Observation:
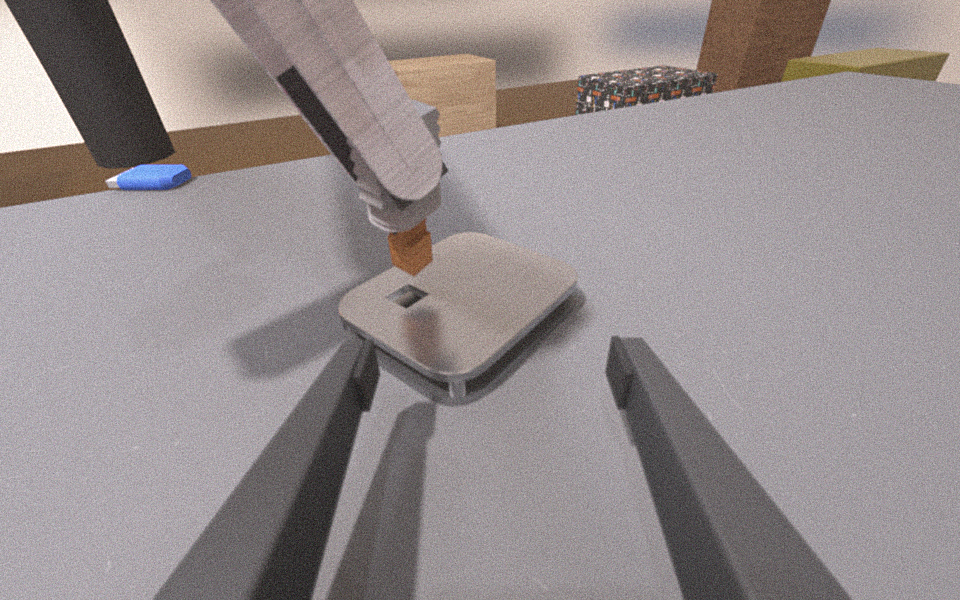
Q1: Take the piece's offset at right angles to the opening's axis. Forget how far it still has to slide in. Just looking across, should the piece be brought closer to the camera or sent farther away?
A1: closer

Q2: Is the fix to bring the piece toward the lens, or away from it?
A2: Toward the lens, 3.5 mm.

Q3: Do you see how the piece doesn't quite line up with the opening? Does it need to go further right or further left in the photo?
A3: It needs to go further left.

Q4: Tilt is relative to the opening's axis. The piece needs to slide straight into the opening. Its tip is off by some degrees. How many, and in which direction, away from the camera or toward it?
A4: 13 degrees, away from the camera.

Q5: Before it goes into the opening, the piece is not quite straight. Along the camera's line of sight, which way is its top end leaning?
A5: Toward the camera

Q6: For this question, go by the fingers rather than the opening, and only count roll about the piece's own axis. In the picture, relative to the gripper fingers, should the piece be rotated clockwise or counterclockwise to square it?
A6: It should be rotated clockwise.
